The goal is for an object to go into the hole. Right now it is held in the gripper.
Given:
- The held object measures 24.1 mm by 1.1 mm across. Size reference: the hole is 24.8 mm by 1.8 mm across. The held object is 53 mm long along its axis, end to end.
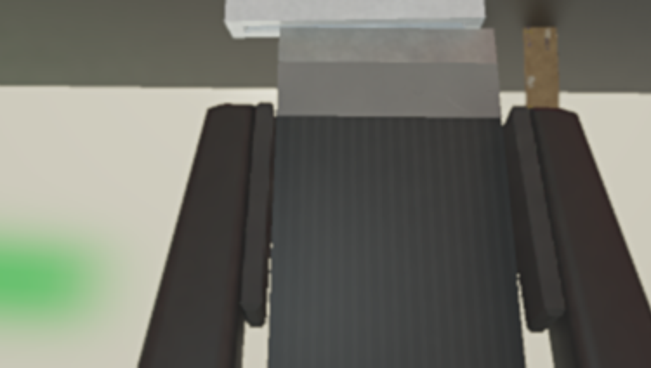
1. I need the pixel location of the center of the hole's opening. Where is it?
(354,27)
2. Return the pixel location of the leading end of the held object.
(386,29)
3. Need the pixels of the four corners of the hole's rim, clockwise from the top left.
(244,26), (465,23), (463,28), (246,31)
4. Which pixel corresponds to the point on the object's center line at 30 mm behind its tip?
(395,327)
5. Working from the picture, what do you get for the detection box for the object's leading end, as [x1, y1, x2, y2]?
[279, 27, 493, 32]
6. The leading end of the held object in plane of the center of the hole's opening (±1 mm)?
Yes
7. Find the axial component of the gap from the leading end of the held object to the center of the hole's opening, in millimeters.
0.2 mm
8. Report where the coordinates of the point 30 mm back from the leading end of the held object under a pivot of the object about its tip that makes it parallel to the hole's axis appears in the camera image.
(397,327)
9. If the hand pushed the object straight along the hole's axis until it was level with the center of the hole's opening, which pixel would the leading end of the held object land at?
(385,27)
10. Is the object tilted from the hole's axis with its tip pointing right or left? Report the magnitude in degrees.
Right, 0.5°
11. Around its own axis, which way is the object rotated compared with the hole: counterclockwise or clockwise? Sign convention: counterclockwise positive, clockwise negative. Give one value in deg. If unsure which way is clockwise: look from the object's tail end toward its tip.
-2.7
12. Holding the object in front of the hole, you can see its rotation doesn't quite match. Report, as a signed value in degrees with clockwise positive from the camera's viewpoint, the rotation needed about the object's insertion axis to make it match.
-2.7 degrees
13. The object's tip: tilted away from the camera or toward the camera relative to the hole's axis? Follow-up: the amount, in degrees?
Away, 1.6°
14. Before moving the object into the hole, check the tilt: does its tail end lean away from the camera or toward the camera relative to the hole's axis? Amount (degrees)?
Toward, 1.6°
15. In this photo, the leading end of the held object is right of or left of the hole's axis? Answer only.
Right
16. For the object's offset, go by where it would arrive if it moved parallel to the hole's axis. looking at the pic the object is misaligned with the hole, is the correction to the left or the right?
to the left
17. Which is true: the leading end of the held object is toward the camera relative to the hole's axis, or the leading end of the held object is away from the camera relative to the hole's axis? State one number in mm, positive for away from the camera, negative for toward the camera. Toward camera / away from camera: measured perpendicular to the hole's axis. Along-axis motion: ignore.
0.3
